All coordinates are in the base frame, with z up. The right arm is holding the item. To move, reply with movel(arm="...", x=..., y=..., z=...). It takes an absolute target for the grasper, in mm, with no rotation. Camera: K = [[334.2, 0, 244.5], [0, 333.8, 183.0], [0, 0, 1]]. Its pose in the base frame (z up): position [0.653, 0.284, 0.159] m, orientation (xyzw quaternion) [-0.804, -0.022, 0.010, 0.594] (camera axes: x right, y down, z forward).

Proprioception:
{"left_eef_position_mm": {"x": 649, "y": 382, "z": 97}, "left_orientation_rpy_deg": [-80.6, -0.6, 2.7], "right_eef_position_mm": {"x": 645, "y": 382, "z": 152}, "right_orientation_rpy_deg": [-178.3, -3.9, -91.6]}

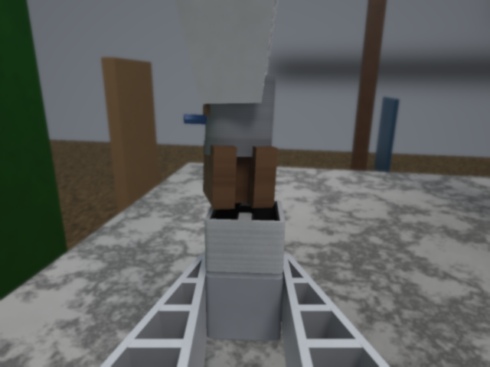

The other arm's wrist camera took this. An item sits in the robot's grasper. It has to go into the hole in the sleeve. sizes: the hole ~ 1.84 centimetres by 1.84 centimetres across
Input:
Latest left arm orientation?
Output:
[-80.6, -0.6, 2.7]

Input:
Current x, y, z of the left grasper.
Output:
{"x": 649, "y": 382, "z": 97}

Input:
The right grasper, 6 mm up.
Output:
movel(arm="right", x=645, y=382, z=158)
